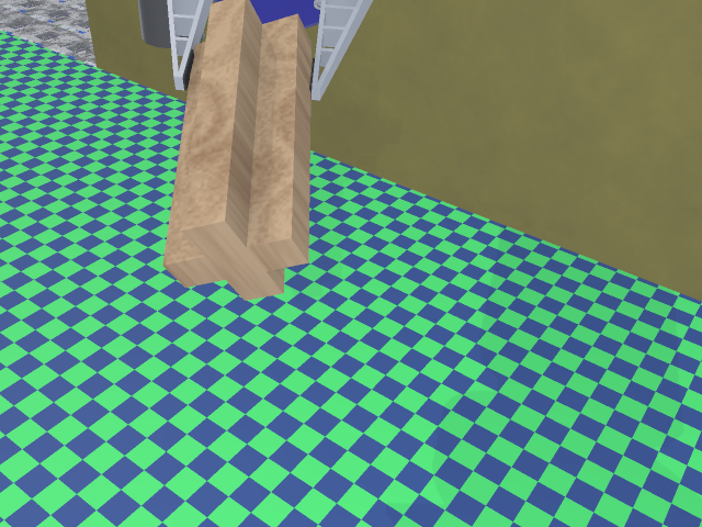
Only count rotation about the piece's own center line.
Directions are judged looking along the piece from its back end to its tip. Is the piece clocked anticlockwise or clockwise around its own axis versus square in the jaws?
clockwise
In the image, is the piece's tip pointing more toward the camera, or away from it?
toward
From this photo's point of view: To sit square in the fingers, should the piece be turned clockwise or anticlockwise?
clockwise
